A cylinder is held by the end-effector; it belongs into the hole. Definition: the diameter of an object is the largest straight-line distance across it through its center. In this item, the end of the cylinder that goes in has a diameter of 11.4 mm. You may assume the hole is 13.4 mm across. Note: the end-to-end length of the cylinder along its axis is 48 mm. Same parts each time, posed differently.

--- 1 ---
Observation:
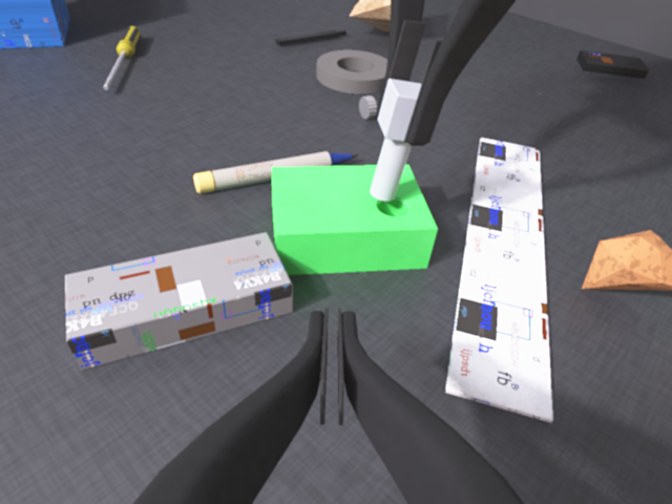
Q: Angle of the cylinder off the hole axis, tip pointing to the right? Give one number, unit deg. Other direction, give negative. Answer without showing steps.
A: -7

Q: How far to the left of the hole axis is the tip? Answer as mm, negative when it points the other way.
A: +5.6

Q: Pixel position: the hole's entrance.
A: [393, 206]

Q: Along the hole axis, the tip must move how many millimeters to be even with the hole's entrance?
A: 3.4 mm

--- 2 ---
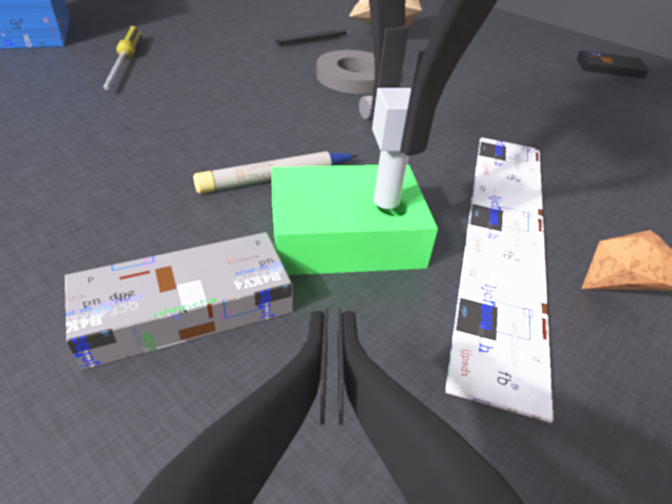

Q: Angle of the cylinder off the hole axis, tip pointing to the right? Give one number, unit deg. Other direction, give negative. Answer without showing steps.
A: 0

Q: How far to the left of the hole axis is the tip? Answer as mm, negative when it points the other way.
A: +3.3

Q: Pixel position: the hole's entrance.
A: [393, 206]

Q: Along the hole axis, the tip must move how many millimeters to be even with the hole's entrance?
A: 2.7 mm

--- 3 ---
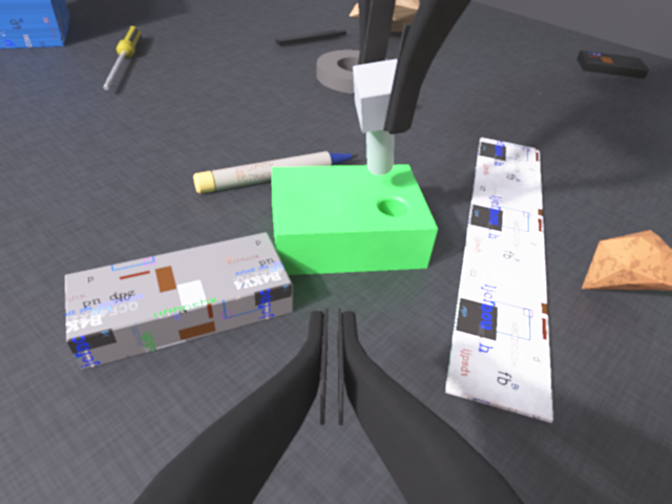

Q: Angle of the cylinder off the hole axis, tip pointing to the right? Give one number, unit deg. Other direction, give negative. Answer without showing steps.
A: +5

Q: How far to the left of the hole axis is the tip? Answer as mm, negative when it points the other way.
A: +8.6

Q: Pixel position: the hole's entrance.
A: [393, 206]

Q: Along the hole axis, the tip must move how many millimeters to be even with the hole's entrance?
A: 13.3 mm
